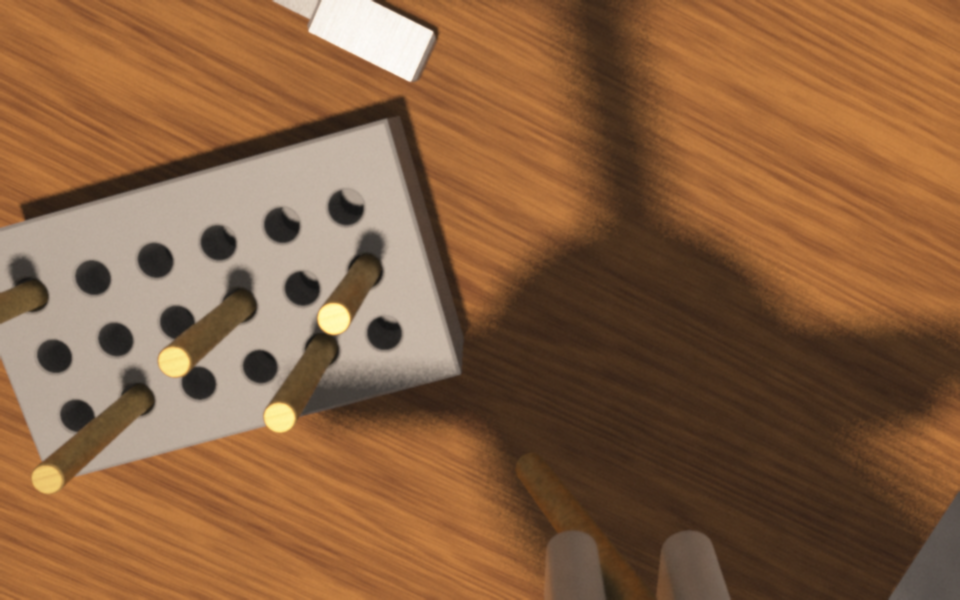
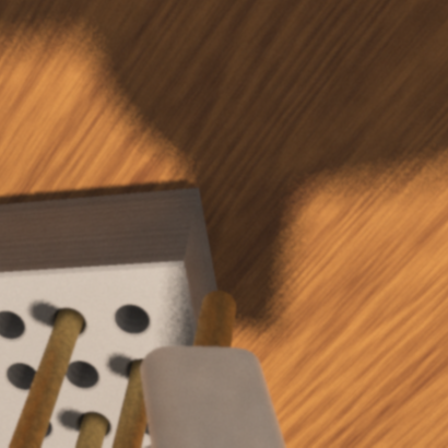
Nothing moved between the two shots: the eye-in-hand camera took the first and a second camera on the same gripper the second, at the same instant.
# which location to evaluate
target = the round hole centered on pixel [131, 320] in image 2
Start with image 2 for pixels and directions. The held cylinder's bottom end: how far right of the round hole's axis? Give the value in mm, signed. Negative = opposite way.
15
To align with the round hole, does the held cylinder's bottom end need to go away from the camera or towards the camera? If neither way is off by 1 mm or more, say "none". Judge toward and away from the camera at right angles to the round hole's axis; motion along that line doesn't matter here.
away
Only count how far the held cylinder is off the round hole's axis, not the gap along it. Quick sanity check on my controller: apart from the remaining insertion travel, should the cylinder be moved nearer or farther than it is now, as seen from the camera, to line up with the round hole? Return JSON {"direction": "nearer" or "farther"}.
{"direction": "farther"}
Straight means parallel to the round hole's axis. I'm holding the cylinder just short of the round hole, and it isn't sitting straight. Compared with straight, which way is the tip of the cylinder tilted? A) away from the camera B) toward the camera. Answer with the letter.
A
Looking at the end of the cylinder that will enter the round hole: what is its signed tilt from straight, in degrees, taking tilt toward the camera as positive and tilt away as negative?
-12.9°
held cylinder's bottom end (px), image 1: (530, 467)
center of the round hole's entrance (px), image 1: (384, 333)
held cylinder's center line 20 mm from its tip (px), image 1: (563, 511)
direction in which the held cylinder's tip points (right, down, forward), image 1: [-0.22, -0.19, 0.96]
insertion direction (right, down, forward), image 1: [0.00, -0.21, 0.98]
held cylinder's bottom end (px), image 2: (219, 305)
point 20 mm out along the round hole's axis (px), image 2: (115, 380)
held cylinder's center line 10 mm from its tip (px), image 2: (215, 329)
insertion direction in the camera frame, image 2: [0.24, -0.41, 0.88]
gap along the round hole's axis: 32 mm
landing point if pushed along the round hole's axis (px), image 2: (231, 213)
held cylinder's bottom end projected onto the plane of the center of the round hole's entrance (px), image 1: (522, 411)
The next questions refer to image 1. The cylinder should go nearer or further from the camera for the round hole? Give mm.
Nearer, 14 mm.
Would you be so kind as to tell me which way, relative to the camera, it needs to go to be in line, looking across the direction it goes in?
Toward the camera
